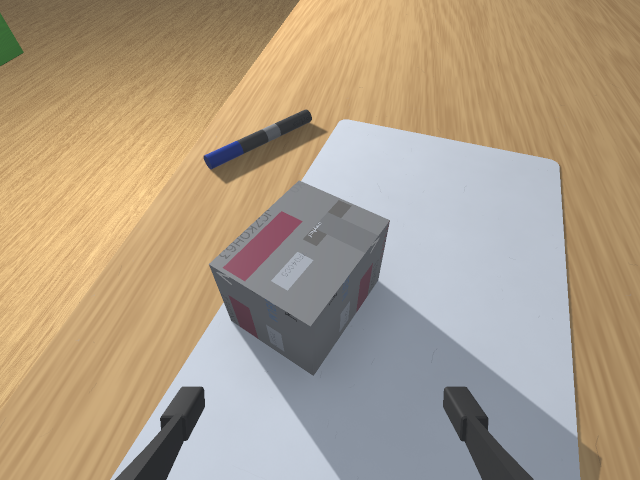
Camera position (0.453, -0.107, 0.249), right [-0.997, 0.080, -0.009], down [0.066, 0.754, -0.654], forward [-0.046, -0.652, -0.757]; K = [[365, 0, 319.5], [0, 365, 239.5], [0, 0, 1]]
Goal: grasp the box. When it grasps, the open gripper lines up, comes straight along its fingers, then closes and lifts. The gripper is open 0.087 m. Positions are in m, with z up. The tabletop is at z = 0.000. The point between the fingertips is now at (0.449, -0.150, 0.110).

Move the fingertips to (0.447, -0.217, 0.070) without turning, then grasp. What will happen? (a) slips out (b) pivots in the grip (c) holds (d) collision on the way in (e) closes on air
a

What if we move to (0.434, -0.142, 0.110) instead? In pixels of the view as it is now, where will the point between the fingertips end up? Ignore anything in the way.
(367, 417)

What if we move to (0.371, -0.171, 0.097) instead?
(496, 343)

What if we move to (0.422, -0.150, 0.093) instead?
(391, 405)

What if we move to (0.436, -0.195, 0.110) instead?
(344, 291)

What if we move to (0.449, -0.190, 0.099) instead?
(316, 315)

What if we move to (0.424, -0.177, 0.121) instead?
(381, 312)

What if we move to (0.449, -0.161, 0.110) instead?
(321, 367)
